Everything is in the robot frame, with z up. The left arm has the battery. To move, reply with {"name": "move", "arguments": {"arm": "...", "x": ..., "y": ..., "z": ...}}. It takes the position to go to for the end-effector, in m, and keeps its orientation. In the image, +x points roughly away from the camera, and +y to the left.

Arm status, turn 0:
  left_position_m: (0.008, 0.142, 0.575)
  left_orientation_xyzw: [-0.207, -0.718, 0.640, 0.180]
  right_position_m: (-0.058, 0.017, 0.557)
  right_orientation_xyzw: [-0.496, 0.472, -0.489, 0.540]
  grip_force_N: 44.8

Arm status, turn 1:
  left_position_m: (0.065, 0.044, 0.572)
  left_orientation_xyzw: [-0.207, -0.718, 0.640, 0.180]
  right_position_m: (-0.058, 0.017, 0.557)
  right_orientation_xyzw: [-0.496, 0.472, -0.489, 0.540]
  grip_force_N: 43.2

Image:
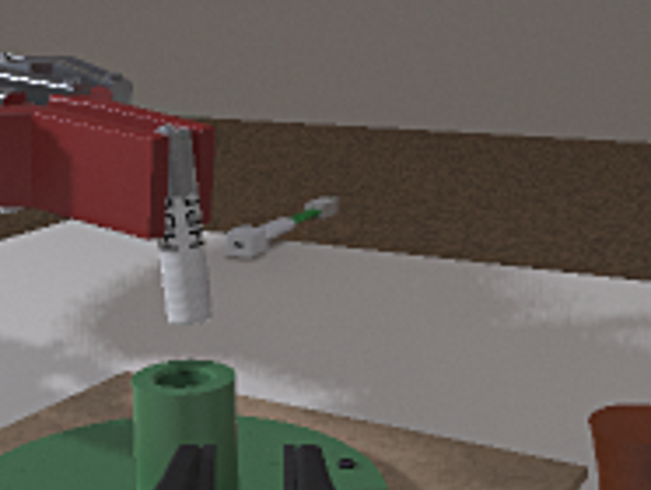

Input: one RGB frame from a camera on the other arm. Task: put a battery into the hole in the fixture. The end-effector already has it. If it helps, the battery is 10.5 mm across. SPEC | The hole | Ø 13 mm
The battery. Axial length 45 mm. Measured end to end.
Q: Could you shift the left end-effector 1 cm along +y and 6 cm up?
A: {"name": "move", "arguments": {"arm": "left", "x": 0.065, "y": 0.054, "z": 0.632}}
